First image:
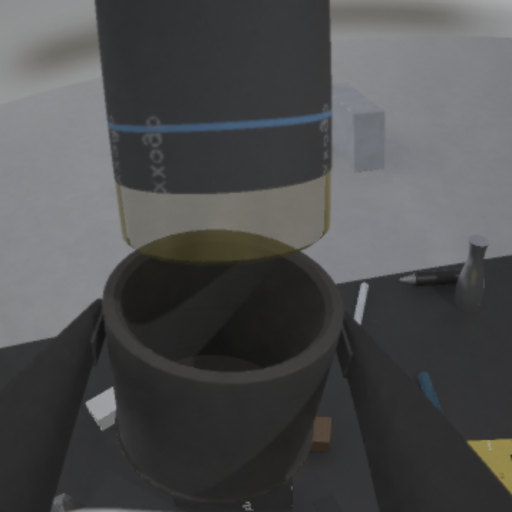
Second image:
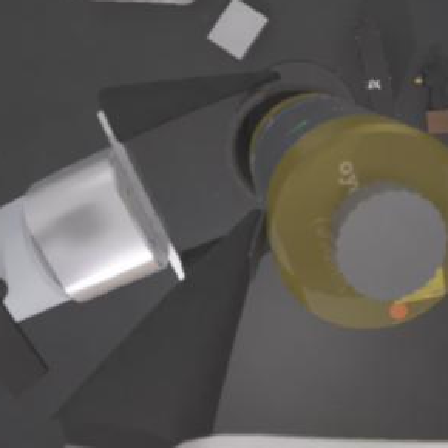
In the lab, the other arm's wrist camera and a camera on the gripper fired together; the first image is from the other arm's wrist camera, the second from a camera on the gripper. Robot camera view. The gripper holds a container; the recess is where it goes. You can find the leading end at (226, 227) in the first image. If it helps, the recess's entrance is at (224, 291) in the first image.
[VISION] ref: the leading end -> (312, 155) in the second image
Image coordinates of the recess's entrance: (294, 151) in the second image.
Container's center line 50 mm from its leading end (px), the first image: (216, 64)
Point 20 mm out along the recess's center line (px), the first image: (227, 237)
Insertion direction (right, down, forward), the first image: [-0.04, 0.72, 0.69]
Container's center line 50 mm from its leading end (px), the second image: (330, 175)
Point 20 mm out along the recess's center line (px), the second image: (293, 164)
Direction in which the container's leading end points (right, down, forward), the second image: [-0.23, -0.35, 0.91]
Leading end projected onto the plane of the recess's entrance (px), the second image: (312, 144)
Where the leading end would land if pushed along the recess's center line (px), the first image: (223, 273)
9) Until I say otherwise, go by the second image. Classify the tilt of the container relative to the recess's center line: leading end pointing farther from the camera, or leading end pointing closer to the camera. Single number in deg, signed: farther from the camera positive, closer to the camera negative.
10
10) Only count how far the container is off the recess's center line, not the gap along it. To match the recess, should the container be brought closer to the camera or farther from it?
Farther
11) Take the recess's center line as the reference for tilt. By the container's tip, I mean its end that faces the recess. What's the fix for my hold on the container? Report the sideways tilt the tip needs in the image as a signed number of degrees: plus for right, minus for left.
9°
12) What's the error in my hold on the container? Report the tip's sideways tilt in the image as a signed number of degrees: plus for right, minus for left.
-9°
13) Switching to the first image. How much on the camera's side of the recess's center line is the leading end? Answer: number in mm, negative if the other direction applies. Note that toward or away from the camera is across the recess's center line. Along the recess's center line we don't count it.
-10.1
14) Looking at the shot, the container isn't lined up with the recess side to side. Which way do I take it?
Right
